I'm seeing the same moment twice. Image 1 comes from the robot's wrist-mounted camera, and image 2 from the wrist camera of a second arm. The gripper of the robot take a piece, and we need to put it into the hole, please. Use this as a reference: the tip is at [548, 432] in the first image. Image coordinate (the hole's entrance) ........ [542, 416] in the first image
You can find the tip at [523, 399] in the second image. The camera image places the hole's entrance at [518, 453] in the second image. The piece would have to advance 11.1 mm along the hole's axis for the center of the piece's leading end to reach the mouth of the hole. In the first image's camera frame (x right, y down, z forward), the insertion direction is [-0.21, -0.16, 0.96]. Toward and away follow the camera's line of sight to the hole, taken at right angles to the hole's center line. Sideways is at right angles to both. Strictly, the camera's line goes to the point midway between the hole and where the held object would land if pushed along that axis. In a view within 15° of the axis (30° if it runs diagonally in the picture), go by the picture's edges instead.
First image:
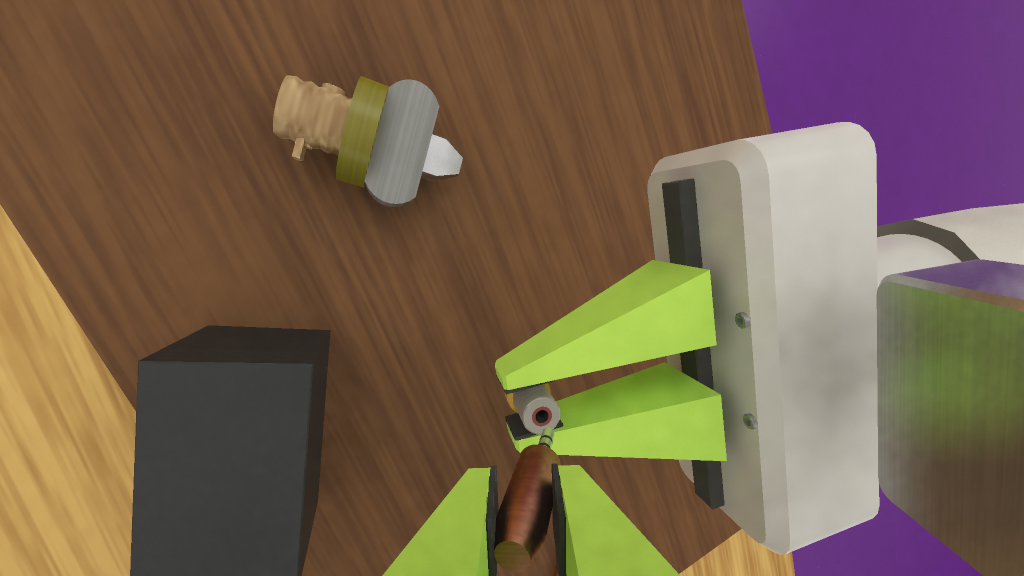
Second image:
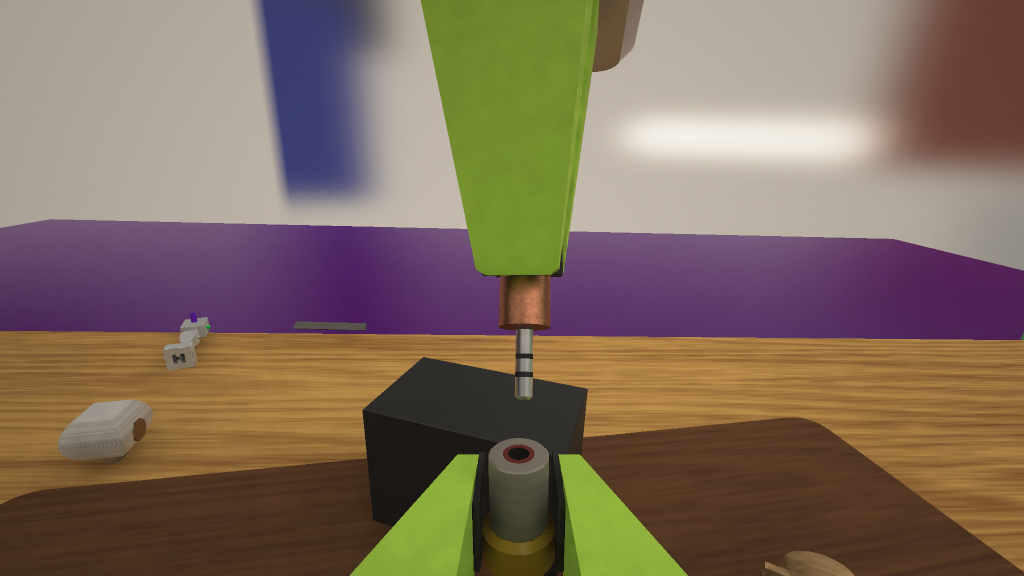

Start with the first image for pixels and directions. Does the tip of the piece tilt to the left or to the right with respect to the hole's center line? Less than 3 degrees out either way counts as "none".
right

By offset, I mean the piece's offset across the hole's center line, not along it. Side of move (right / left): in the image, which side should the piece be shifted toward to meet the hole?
Right

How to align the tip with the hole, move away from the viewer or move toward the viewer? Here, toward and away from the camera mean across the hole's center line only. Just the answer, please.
away

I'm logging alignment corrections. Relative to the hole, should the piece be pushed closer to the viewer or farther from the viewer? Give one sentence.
It should be pushed farther from the viewer.
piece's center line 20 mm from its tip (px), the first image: [534, 479]
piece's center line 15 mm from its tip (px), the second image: [524, 322]
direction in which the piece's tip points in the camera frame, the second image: [-0.02, 0.97, -0.23]
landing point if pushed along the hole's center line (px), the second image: [523, 450]
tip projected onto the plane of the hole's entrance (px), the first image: [538, 414]

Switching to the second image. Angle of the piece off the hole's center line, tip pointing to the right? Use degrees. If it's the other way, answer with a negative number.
-1
